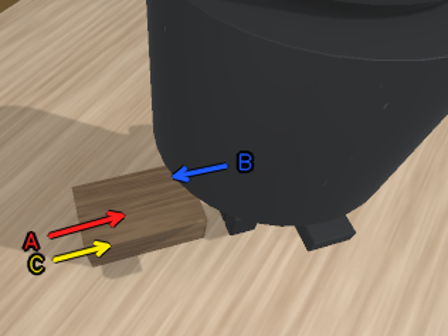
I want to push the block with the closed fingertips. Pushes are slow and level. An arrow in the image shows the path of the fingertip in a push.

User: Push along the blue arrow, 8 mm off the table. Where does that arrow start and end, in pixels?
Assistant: From (225, 165) to (174, 176)

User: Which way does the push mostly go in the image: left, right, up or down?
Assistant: left

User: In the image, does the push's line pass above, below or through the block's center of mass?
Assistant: Above it

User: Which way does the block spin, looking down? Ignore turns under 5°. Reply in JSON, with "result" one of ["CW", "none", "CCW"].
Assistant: {"result": "CCW"}
